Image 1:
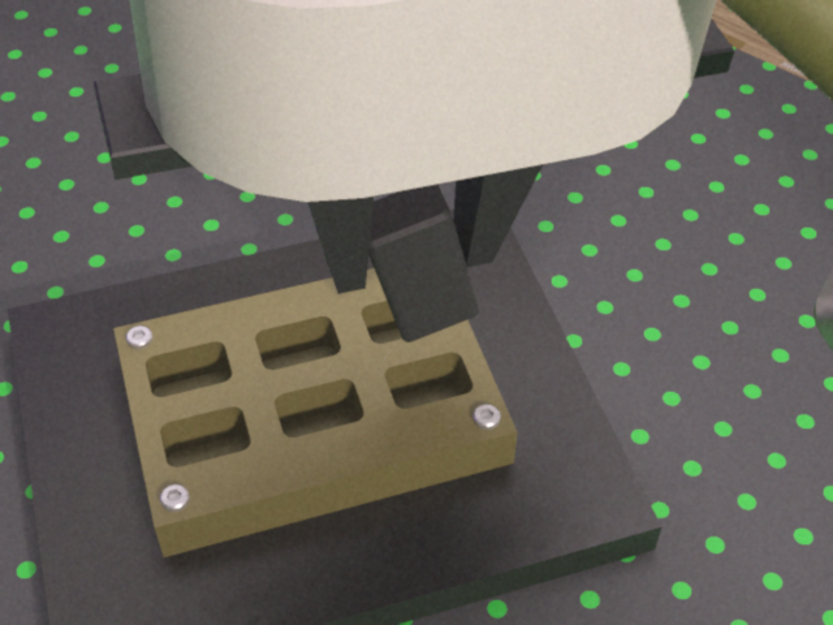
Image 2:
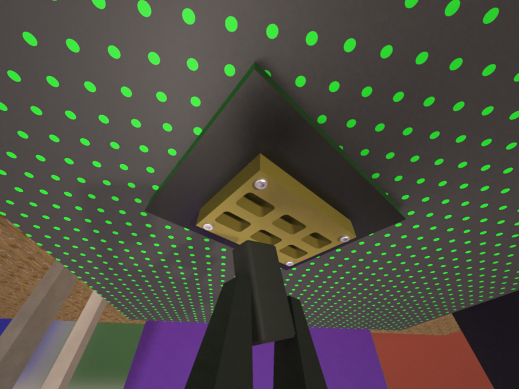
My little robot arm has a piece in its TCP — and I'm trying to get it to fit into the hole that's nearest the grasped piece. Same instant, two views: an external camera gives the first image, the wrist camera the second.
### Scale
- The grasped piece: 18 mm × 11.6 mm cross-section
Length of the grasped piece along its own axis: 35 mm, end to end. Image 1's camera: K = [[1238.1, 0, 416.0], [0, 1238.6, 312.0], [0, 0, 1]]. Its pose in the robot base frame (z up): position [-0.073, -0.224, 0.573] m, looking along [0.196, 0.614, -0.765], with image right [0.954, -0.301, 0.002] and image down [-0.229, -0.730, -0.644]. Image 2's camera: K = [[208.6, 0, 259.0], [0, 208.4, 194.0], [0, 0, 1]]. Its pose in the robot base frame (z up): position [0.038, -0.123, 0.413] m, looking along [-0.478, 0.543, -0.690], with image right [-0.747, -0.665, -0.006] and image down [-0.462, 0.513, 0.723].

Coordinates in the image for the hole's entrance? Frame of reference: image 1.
[428, 380]
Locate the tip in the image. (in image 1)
[435, 312]
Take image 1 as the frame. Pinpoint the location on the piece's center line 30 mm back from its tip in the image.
[406, 227]
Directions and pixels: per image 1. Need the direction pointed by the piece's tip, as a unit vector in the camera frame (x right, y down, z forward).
[0.21, 0.57, 0.80]
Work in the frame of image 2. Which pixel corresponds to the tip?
[254, 246]
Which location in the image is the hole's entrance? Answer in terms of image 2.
[255, 205]
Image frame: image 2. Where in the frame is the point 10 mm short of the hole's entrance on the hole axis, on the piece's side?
[255, 220]
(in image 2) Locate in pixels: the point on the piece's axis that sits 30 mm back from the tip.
[267, 324]
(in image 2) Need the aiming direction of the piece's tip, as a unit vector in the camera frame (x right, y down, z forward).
[-0.17, -0.80, 0.57]
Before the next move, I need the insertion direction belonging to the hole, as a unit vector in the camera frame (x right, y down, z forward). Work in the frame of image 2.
[0.01, -0.72, 0.69]
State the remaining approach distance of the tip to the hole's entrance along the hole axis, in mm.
25.4 mm
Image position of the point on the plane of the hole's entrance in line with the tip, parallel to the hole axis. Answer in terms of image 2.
[255, 204]
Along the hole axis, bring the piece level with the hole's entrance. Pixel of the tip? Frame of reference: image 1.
[434, 382]
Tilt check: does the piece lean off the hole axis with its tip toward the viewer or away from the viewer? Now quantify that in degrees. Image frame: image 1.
away, 5°
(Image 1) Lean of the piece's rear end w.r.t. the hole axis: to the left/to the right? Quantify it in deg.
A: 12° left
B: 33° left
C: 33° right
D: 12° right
A
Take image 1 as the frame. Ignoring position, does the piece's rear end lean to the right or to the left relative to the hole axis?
left
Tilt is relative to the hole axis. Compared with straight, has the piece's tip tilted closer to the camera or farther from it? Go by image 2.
Closer to the camera.
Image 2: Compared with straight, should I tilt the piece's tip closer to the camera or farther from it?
Farther from the camera.
